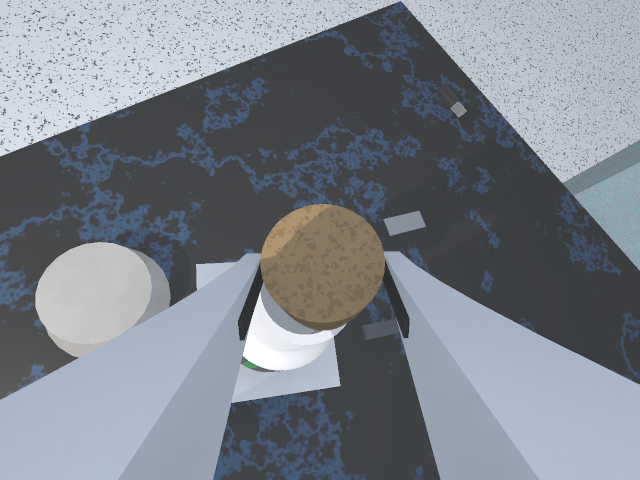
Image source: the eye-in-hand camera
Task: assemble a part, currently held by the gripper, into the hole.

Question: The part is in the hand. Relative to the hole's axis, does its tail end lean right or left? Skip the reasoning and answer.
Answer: Left
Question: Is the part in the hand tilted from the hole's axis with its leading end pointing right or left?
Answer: Right
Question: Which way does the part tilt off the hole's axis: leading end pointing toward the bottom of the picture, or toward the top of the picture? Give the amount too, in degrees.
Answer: Down, 1°
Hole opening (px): (304, 289)
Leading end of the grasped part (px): (323, 289)
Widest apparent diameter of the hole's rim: 89 px
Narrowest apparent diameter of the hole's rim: 85 px
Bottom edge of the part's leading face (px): (323, 330)
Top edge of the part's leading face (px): (322, 251)
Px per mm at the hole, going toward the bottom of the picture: 3.1
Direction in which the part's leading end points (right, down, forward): [0.01, 0.36, 0.93]
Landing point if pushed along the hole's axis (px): (320, 292)
